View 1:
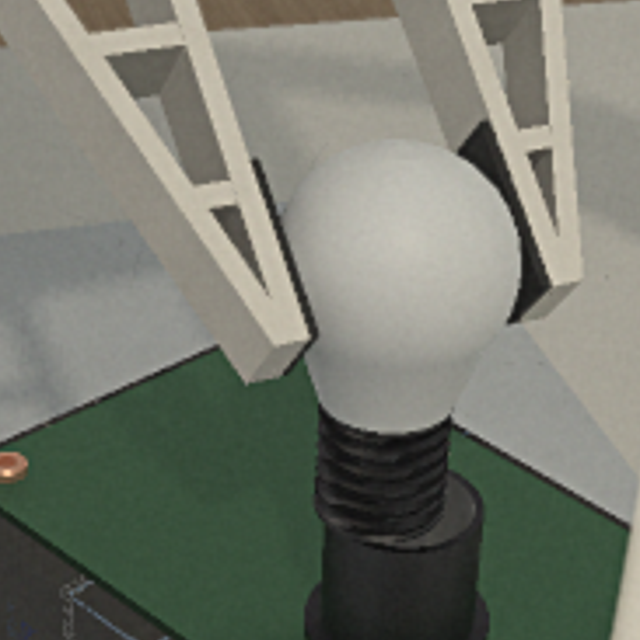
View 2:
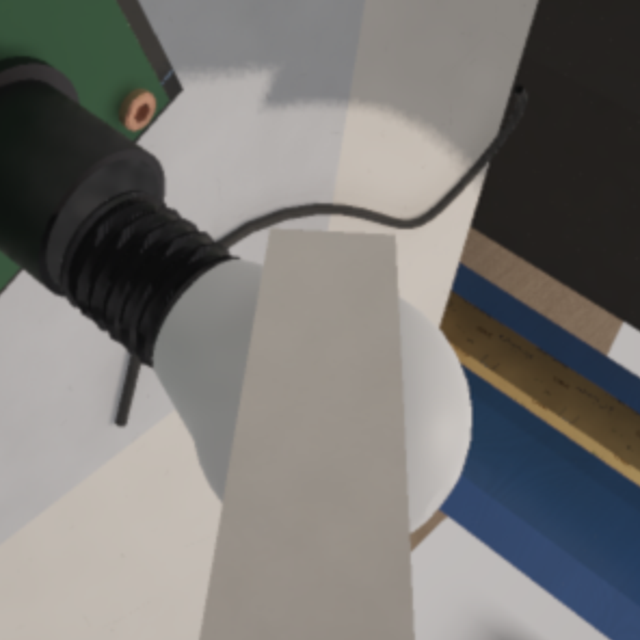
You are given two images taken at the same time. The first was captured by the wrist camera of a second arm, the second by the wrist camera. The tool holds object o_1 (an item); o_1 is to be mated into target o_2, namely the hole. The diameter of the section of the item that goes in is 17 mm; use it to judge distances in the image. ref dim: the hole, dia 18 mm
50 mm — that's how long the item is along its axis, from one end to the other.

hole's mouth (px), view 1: [404, 504]
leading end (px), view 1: [378, 508]
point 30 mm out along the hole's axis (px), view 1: [418, 304]
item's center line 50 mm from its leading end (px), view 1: [404, 155]
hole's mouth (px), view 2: [104, 225]
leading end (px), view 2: [109, 247]
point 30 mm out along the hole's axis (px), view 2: [292, 365]
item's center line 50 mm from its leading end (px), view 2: [434, 497]
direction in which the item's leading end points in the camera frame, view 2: [-0.70, -0.55, 0.46]
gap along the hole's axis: 0.4 mm
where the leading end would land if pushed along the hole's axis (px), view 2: [107, 246]
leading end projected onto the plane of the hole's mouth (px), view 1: [378, 511]
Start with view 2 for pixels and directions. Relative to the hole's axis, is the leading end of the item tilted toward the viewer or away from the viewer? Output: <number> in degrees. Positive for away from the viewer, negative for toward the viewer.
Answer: 1.5
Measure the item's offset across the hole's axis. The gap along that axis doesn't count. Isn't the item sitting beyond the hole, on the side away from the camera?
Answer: Yes
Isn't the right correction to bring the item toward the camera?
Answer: Yes
